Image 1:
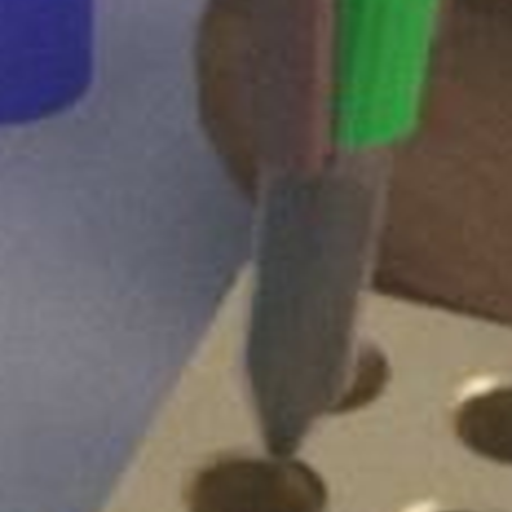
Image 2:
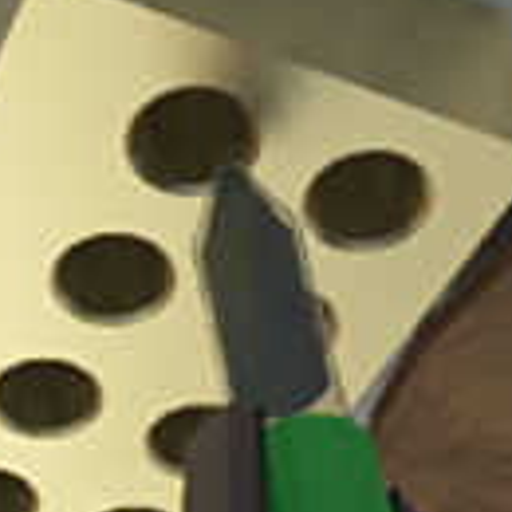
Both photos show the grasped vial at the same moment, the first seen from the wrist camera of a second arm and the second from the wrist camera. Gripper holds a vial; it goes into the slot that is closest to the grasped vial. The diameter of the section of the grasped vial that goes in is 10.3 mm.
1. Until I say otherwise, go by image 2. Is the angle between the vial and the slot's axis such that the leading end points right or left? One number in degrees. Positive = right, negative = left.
-6

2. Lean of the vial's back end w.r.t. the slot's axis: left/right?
right
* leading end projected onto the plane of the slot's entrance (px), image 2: (228, 163)

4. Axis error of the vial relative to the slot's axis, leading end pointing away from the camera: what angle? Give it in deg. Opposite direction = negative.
-5

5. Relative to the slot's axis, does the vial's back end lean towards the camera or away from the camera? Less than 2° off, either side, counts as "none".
away
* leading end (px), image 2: (229, 170)

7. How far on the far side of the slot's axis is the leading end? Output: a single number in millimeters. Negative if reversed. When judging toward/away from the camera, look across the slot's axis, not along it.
3

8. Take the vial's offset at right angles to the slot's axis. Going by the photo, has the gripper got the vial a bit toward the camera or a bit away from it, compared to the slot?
A bit away from the camera, 3 mm.
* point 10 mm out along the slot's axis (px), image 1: (260, 405)
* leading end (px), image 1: (278, 459)

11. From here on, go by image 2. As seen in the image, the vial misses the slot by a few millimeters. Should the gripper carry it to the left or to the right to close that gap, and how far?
To the left, 3 mm

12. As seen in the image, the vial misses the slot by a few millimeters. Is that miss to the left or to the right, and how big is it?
To the right, 3 mm
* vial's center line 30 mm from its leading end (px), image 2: (288, 420)
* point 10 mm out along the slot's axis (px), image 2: (199, 214)
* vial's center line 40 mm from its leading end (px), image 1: (346, 43)
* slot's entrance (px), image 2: (193, 142)
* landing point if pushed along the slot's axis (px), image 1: (278, 468)
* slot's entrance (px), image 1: (253, 494)
